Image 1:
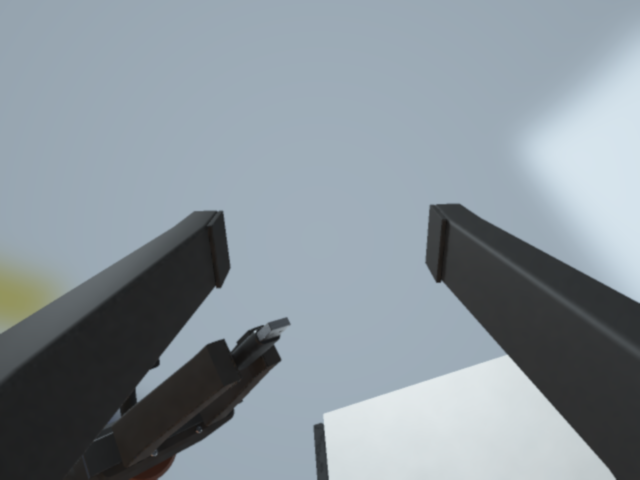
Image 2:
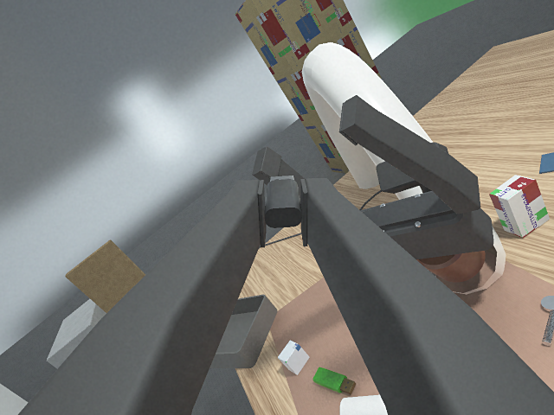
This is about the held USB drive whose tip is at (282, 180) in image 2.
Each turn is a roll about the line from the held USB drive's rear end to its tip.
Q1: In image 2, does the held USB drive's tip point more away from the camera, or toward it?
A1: away
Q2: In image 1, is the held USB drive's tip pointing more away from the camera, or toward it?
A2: toward
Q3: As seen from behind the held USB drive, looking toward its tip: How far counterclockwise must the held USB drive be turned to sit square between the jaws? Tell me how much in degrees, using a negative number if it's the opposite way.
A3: -2
